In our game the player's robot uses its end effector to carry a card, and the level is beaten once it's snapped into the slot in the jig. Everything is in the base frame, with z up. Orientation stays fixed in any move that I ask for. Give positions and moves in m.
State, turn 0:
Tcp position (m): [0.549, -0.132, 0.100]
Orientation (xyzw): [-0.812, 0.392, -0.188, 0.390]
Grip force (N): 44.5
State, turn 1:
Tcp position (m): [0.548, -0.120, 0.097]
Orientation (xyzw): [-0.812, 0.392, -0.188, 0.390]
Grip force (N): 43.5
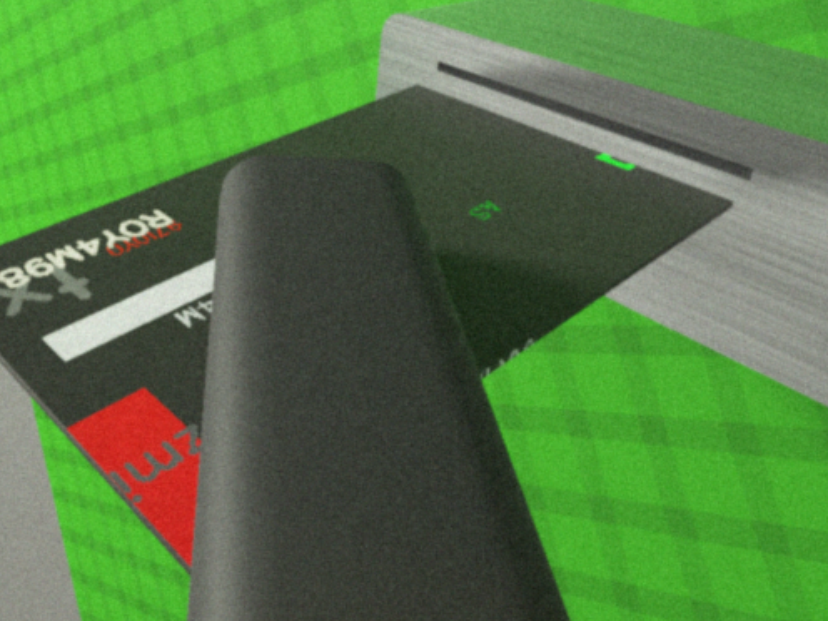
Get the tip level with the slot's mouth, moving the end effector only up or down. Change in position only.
[0.000, 0.000, -0.007]
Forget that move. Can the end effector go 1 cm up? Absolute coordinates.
[0.548, -0.120, 0.107]
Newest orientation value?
[-0.812, 0.392, -0.188, 0.390]
